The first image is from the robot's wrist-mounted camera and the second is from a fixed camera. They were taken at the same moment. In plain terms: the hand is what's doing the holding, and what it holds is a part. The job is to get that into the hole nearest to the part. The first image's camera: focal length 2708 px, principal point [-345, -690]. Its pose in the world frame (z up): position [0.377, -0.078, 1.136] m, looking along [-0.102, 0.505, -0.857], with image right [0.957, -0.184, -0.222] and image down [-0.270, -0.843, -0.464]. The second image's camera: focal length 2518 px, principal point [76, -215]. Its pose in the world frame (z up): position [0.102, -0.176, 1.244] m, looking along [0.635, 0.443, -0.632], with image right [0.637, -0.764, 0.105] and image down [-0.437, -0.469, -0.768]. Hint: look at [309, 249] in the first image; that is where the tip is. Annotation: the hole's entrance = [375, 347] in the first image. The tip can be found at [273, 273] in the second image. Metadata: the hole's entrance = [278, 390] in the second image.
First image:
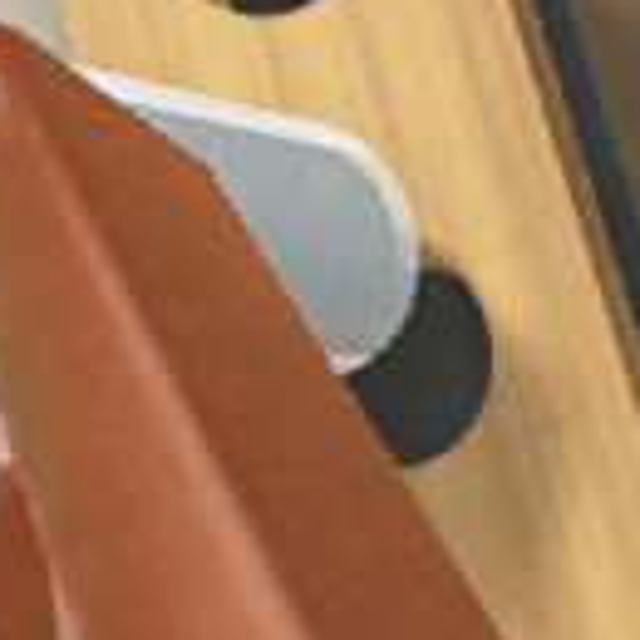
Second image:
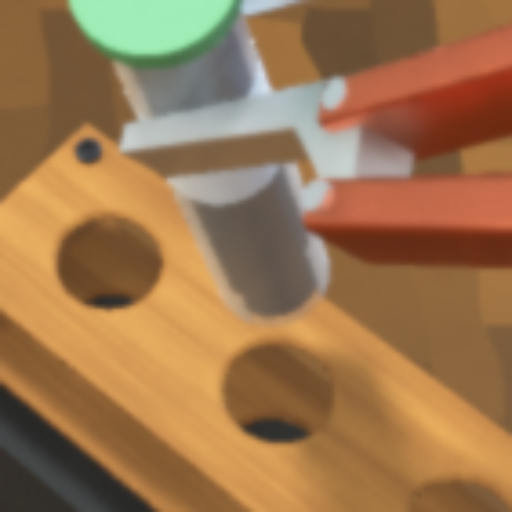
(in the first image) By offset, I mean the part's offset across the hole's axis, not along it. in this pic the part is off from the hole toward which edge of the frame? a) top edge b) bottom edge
a
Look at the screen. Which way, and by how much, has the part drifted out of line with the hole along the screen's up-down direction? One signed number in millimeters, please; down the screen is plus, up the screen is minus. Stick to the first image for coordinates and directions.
-4.8 mm
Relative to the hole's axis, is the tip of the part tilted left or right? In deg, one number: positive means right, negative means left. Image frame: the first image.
15
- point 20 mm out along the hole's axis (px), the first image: [335, 326]
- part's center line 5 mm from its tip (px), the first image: [283, 244]
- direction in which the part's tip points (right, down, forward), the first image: [0.62, 0.32, 0.71]
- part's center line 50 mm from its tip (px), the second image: [232, 171]
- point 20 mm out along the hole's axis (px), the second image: [282, 338]
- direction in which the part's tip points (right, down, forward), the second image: [0.21, 0.51, 0.83]
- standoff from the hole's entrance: 35.7 mm
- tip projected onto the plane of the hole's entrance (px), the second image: [267, 369]
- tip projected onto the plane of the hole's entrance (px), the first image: [383, 294]
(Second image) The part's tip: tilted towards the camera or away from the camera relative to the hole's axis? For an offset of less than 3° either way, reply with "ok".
away
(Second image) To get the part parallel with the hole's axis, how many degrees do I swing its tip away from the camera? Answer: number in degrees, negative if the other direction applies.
-12
